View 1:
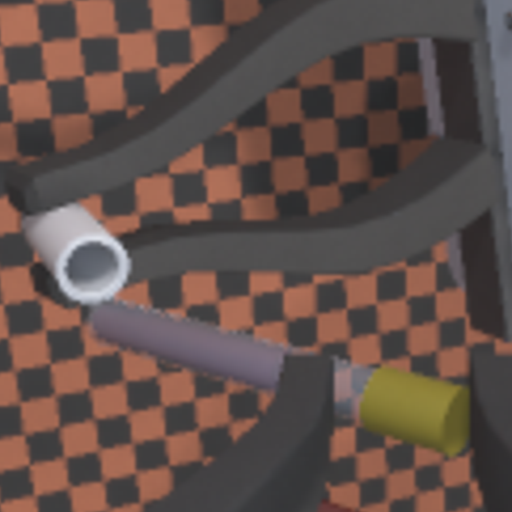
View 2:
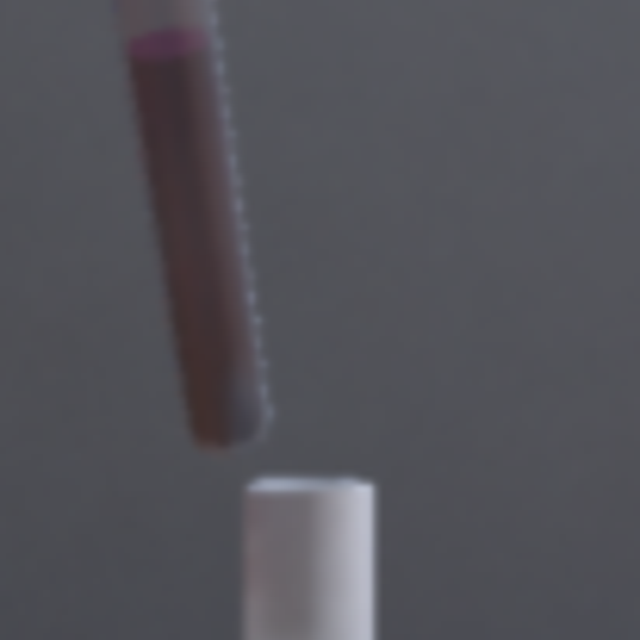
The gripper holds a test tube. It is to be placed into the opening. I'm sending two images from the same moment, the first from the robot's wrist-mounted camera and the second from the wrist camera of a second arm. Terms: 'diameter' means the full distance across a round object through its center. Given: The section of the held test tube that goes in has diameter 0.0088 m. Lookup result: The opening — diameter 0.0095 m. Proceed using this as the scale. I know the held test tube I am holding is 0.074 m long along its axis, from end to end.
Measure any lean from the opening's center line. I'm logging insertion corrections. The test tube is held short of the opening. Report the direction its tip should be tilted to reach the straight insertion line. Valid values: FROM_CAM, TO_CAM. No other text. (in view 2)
TO_CAM

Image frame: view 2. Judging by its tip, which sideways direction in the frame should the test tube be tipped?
Left

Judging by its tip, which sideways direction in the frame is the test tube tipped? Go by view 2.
Right

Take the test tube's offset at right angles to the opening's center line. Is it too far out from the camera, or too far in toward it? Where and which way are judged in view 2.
Too far out from the camera, 2 mm.

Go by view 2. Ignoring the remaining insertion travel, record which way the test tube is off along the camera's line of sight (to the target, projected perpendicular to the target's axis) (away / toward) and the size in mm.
Away, 2 mm

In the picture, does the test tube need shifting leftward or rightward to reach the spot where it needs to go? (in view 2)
It needs shifting rightward.

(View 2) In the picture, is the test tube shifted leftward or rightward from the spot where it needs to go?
It's shifted leftward.
